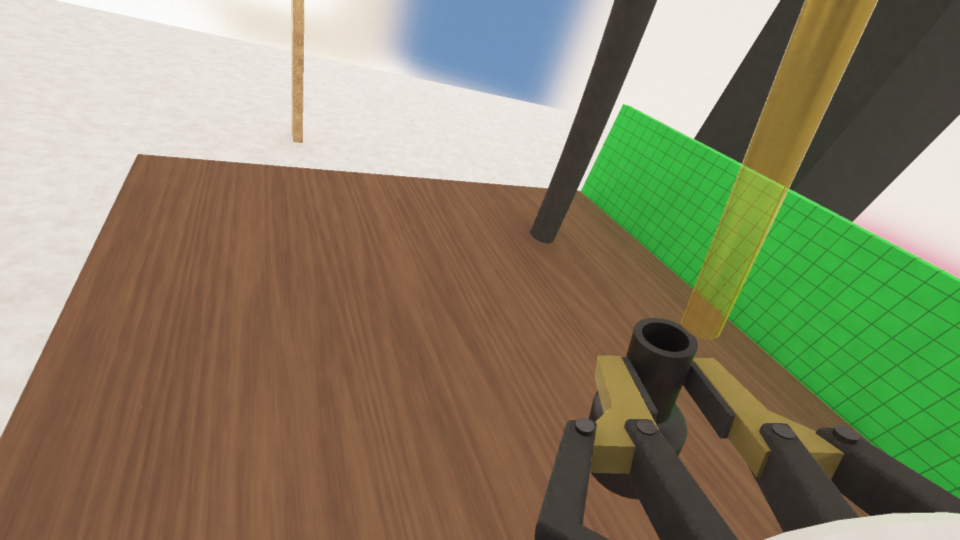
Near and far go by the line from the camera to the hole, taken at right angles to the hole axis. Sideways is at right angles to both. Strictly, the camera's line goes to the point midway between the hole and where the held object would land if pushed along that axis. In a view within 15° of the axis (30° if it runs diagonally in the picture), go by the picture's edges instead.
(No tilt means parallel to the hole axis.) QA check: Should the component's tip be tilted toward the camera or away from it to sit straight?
The tip should be tilted 2° toward the camera.
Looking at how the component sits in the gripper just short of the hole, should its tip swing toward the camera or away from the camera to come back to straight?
Its tip should swing 2° toward the camera.
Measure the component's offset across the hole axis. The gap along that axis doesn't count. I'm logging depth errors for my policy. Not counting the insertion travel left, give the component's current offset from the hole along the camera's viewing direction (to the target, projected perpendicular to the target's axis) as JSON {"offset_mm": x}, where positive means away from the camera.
{"offset_mm": -2}
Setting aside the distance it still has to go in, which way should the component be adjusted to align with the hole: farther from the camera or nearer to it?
Farther
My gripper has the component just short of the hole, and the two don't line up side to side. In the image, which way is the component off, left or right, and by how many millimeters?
Right, 8 mm
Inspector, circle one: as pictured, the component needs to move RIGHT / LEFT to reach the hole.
Left
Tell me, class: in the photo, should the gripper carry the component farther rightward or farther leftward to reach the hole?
It should carry it farther leftward.
